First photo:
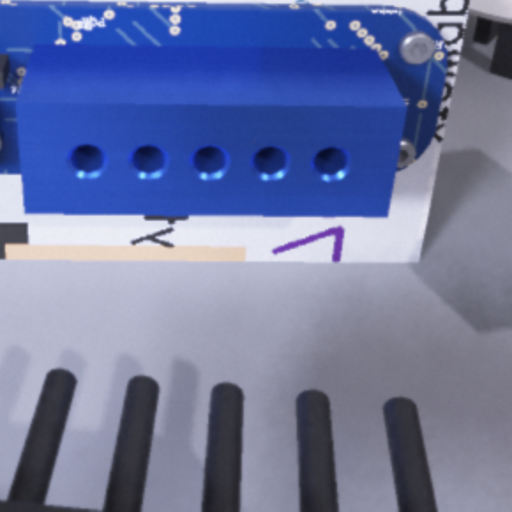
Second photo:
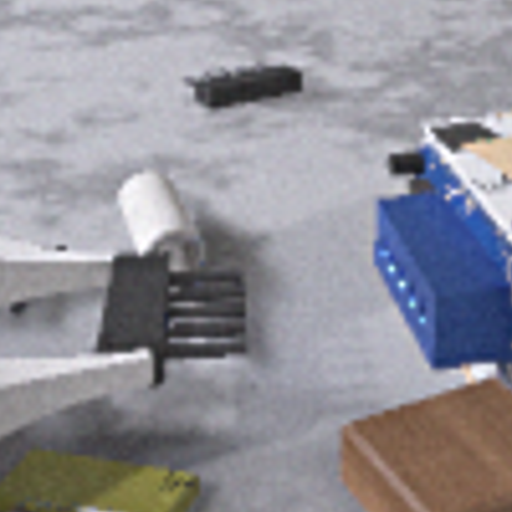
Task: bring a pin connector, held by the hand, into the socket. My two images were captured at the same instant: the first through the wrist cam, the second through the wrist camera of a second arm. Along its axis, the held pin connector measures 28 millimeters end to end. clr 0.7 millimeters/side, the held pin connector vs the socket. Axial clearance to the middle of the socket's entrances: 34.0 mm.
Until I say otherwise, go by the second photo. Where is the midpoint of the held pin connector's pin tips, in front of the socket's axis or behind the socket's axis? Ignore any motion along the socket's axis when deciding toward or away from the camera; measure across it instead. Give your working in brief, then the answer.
The second photo: leading end at (245, 309), socket at (402, 278)
The first photo: leading end at (227, 394), socket at (209, 162)
Let g be the gap along the axis, d the offset away from the second photo's camera, and s the offset downward in the second photo
s ≈ 2.4 mm
In the second photo it looks 33.4 mm out along the axis: 0.97 g + 0.24 d = 33.4
In the first photo it looks -0.3 mm across the axis (right is positive): -0.92 d + 0.38 s = -0.3
Solving: g = 34.1 mm, d = 1.3 mm
Answer: Behind

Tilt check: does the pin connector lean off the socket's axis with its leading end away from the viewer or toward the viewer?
Toward

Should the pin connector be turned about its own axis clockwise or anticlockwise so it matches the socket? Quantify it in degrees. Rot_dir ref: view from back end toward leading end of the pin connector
Clockwise, 1°

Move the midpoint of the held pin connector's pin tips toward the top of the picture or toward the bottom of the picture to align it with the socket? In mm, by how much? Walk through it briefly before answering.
Leading end at (245, 309), socket at (402, 278)
Gap along the axis ≈ 34.0 mm
Pushed straight in, it lands at (401, 289)
Its miss has a component of 11.0 px toward the bottom of the picture
Scale that way ≈ 4.56 px/mm
Offset = 11.0 / 4.56 = 2.4 mm
Answer: Up, 2.4 mm

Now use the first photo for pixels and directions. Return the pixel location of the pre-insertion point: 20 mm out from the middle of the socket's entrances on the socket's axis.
(219, 268)

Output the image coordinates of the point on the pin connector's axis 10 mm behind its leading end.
(221, 491)

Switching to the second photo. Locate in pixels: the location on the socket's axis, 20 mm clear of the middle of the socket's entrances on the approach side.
(311, 289)

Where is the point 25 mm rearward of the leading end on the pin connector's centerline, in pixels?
(120, 315)

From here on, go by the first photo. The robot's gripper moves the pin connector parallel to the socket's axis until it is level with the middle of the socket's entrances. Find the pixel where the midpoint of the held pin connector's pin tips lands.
(208, 179)
